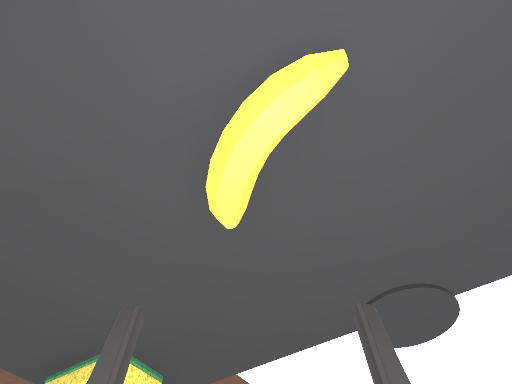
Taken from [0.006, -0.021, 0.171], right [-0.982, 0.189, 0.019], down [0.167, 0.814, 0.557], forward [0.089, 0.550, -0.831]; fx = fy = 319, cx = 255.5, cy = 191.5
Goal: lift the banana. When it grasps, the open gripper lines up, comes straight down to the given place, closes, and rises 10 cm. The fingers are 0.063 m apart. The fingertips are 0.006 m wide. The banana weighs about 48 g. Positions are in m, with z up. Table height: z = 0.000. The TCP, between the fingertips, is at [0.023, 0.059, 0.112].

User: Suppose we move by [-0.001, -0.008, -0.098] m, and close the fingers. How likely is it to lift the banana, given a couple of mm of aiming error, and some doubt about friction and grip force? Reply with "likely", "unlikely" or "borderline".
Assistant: borderline

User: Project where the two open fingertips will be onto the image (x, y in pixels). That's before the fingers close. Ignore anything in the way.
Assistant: [188, 143] and [305, 143]
